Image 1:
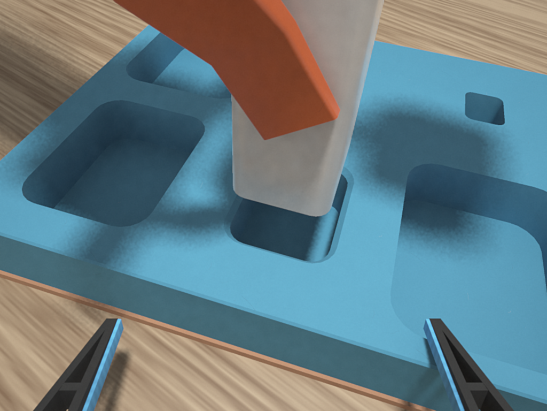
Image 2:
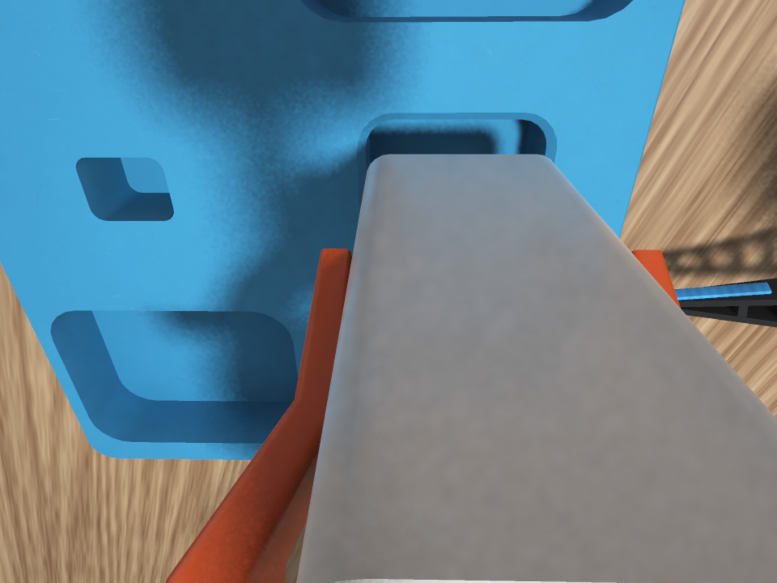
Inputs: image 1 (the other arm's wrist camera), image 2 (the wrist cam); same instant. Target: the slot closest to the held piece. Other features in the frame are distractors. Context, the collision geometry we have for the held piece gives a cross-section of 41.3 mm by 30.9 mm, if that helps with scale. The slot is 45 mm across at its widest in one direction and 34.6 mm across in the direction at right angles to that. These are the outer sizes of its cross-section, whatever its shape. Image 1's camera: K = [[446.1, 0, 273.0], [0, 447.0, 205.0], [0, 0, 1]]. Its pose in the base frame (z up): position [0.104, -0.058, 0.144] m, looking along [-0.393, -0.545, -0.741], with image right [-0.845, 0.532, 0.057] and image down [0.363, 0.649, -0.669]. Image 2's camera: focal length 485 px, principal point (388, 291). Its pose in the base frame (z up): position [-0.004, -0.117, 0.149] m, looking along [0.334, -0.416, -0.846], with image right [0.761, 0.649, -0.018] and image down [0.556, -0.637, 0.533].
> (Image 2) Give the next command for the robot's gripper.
It's lined up and straight, so push it straight in.
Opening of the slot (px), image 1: (292, 200)
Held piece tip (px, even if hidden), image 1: (294, 164)
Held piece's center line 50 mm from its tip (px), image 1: (313, 13)
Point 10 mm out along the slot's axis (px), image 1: (295, 179)
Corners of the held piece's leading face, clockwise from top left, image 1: (270, 119), (349, 138), (324, 219), (231, 194)
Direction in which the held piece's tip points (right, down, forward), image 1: [-0.06, 0.67, 0.74]
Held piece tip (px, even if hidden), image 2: (457, 220)
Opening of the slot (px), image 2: (453, 190)
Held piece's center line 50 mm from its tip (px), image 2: (493, 363)
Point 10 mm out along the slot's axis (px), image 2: (457, 205)
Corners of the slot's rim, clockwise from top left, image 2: (364, 121), (553, 121), (531, 250), (368, 250)
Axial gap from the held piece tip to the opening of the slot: 16.3 mm
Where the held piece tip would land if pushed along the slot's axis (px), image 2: (450, 194)
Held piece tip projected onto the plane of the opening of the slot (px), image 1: (290, 198)
